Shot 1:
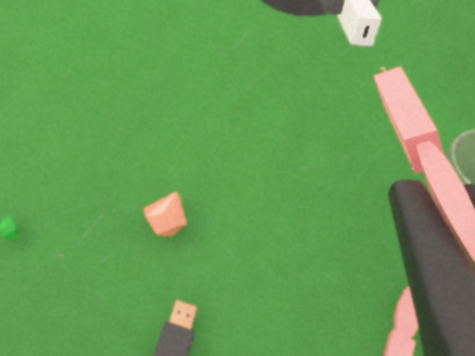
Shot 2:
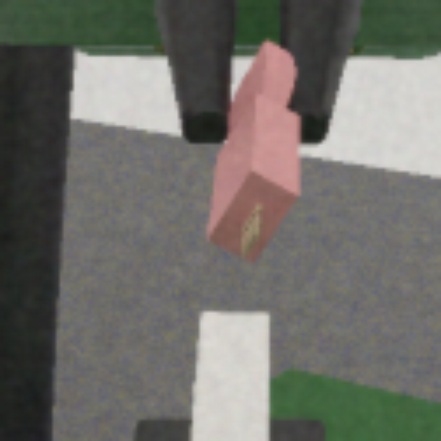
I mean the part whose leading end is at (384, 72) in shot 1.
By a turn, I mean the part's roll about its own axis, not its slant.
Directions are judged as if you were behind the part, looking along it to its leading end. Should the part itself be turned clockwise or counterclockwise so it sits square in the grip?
clockwise

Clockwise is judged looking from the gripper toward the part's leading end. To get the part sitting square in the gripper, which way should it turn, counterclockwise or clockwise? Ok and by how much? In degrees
clockwise, 30°

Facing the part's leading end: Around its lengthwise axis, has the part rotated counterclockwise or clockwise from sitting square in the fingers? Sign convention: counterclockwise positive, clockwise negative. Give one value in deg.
-30

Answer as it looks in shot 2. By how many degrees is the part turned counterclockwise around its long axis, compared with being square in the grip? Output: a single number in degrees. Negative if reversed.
-30
